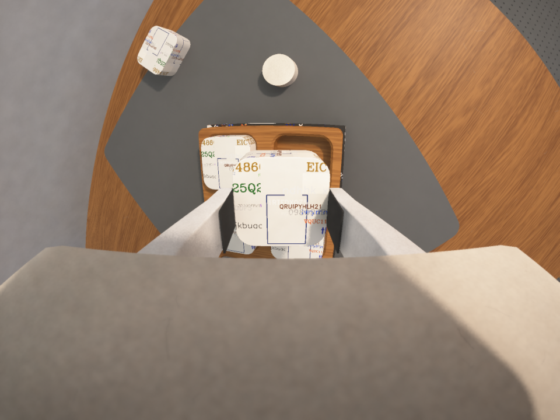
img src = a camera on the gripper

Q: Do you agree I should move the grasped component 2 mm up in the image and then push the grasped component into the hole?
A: Not yet. Swing the grasped component's rear end 15° left, pivoting on its leading end. Then make that move, and push it straight in.
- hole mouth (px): (300, 165)
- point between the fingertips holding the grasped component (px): (281, 205)
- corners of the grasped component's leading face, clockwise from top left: (239, 150), (322, 150), (318, 226), (243, 226)
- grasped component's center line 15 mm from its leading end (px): (280, 198)
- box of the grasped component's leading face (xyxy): [239, 150, 322, 226]
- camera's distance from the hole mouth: 20.8 cm
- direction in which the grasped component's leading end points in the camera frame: [0.00, -0.37, 0.93]
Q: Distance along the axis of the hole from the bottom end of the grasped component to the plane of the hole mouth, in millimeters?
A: Unclear at this size: about 49 to 71 mm. A closer look would settle it.
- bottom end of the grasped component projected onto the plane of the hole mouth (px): (300, 167)
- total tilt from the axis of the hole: 15°
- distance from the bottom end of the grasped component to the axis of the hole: 2 mm
